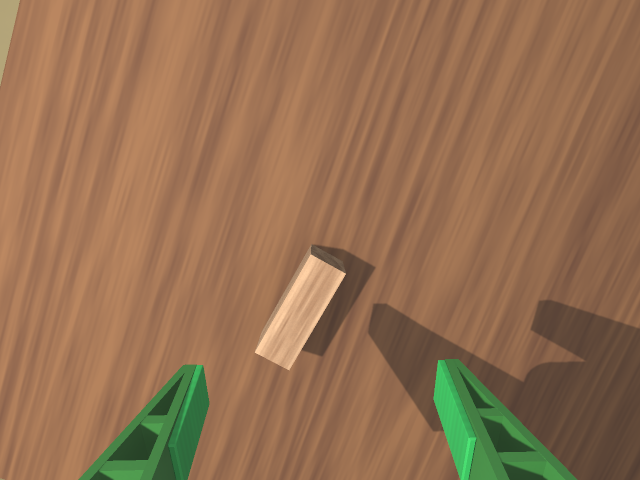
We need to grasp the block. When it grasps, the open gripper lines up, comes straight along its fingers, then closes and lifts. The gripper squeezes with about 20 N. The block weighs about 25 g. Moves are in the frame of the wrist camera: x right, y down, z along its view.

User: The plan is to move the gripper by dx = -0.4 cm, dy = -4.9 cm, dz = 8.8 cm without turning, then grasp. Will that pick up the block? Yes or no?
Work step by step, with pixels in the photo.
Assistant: Open fingertips: (241, 239) and (383, 237)
Their height above the table: 2.4 cm
Way in: clear.
The fingers overlap it by 1.0 cm from their tips.
They meet a corner or a slope.
That's too steep for friction to hold.
Answer: No

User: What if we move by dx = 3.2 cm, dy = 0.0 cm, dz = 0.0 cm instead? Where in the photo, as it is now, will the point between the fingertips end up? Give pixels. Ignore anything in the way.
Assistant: (416, 381)

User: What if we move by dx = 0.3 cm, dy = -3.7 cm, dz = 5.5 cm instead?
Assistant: (327, 263)

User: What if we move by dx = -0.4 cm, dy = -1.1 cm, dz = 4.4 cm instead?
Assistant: (312, 324)
